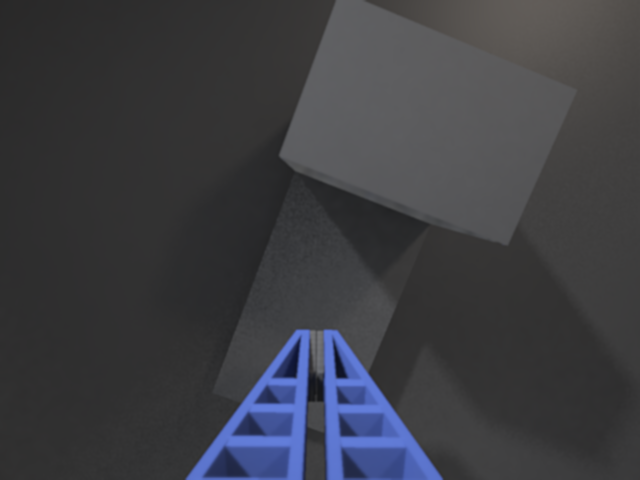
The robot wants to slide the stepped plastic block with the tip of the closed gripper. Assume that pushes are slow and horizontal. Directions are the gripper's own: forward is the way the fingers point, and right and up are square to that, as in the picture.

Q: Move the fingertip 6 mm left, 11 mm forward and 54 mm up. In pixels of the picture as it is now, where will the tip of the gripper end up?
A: [294, 136]

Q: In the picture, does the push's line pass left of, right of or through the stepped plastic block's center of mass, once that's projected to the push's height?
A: Left of it

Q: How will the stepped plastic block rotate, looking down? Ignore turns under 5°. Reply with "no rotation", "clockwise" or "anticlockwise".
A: clockwise
